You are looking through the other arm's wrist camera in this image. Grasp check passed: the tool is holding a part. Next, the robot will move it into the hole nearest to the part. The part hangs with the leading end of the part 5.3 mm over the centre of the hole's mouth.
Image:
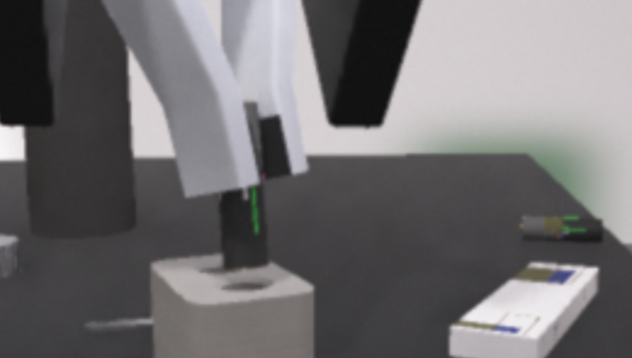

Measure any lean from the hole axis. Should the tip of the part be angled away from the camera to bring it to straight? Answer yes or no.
yes
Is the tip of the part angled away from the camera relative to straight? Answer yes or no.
no
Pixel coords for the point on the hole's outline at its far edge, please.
(243, 277)
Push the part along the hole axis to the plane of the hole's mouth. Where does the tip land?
(246, 283)
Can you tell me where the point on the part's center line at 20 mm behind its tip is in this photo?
(241, 201)
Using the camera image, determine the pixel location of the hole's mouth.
(244, 283)
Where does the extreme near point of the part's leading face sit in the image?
(246, 269)
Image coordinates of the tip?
(246, 267)
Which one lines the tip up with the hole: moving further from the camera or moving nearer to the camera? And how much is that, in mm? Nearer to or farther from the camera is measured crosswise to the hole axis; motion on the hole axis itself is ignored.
Can't tell exactly from this view: somewhere between 9.0 mm nearer and 4.0 mm further. I'd look again from closer, or from another side.
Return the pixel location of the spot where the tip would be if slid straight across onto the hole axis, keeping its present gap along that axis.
(243, 266)
